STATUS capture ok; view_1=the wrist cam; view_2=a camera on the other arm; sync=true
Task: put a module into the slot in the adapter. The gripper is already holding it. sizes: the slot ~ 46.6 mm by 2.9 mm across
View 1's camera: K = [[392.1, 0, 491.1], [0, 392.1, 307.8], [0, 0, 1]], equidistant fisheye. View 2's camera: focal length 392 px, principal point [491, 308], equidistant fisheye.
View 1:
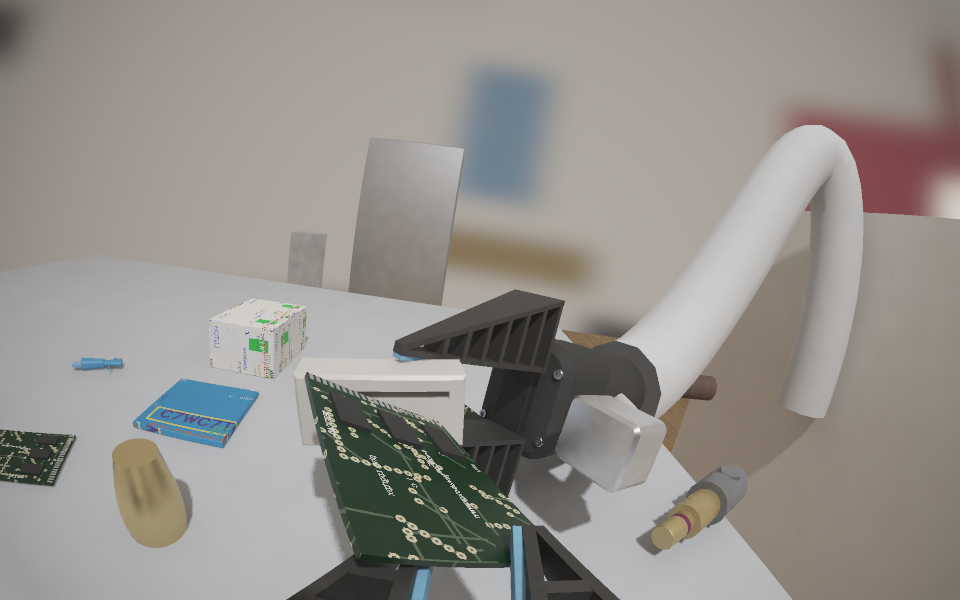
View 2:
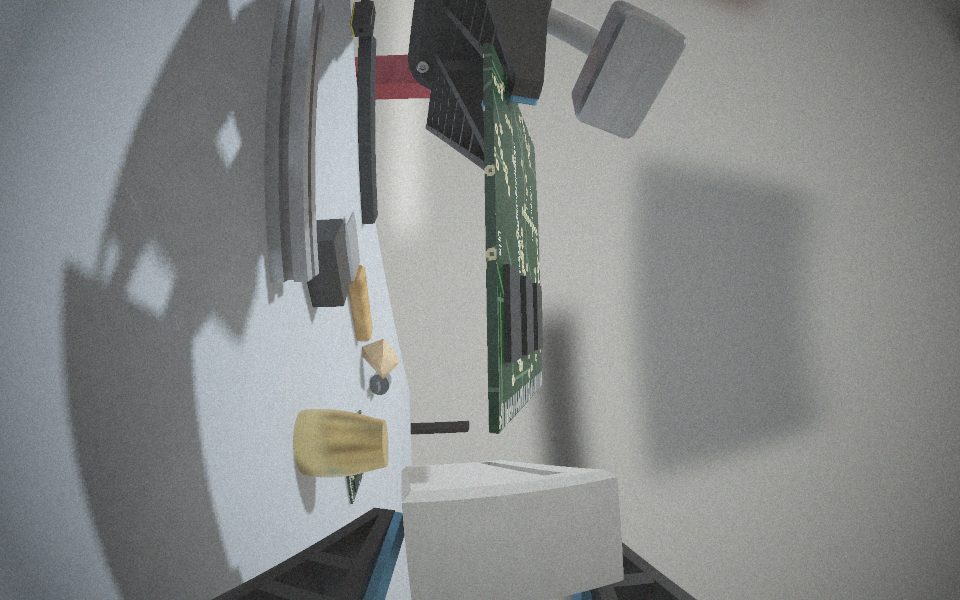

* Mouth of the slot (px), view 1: [378, 395]
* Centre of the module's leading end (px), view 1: [376, 402]
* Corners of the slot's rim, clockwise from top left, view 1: [307, 390], [449, 391], [449, 399], [308, 398]
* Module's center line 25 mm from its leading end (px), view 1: [404, 447]
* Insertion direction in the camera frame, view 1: [-0.23, -0.23, 0.95]
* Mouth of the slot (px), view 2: [509, 466]
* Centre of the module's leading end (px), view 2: [523, 403]
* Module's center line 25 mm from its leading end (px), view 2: [520, 277]
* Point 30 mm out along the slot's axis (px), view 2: [496, 318]
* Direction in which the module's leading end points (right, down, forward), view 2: [0.02, 1.00, -0.05]
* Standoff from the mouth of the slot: 12.3 mm
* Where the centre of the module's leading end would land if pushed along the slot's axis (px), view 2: [528, 464]
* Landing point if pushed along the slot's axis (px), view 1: [377, 384]

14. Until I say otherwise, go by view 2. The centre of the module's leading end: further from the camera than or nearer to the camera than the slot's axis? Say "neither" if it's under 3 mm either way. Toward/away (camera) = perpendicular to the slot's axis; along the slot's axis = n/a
neither

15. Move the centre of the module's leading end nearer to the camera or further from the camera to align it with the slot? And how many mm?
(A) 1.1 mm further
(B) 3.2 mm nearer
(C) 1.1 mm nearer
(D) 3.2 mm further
C

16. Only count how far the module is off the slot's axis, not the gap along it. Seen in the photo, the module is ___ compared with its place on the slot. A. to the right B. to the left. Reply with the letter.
A

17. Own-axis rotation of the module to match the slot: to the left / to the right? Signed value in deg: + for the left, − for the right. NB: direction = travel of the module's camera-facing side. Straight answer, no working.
-28.6

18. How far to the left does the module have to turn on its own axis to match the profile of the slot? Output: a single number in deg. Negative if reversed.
-28.6

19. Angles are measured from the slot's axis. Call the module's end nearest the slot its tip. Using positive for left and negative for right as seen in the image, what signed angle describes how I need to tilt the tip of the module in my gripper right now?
-4.2°

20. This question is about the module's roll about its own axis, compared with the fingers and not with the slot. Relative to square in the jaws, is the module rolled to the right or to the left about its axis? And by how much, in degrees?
28.9° left

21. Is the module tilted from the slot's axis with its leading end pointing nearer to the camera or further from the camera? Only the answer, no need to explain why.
Further

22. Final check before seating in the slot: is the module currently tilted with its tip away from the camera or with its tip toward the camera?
It is tilted with its tip 16.3° away from the camera.
